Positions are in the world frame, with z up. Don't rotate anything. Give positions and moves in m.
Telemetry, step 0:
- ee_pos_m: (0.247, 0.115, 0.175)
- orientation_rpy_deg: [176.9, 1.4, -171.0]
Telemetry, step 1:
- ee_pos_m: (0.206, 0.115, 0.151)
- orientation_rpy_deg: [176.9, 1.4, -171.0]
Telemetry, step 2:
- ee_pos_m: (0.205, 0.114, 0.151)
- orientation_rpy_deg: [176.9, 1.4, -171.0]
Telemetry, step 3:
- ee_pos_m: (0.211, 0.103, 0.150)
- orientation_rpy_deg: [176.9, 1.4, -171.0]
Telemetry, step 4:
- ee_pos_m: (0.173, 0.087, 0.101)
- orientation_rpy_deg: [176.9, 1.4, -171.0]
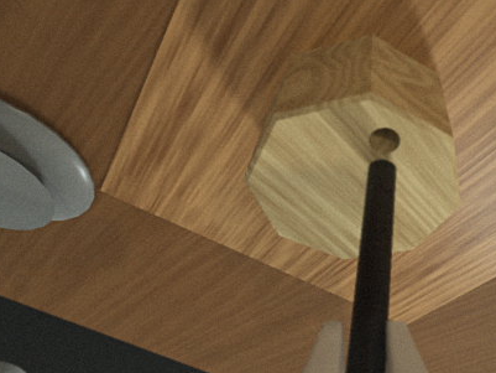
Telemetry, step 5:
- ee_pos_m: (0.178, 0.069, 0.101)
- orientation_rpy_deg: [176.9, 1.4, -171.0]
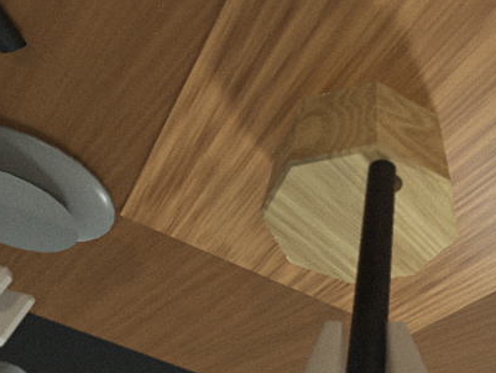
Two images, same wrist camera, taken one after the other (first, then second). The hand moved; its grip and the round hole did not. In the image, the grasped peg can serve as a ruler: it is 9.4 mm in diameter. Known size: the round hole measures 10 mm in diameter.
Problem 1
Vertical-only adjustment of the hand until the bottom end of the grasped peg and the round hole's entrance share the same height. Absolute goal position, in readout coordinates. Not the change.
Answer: (0.178, 0.069, 0.097)

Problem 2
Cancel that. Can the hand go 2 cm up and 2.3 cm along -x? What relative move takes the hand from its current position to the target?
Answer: (-0.023, 0.000, 0.020)

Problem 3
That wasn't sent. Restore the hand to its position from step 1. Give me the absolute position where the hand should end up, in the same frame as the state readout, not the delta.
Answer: (0.206, 0.115, 0.151)
